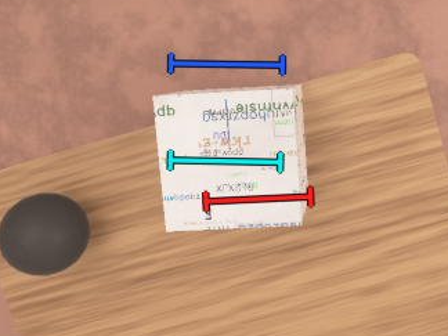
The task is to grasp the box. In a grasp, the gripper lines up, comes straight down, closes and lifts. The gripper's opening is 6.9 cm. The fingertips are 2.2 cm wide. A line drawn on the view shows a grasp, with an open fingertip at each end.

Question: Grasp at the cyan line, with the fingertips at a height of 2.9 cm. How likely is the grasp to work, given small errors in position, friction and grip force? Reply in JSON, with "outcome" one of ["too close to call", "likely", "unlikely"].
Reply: {"outcome": "unlikely"}
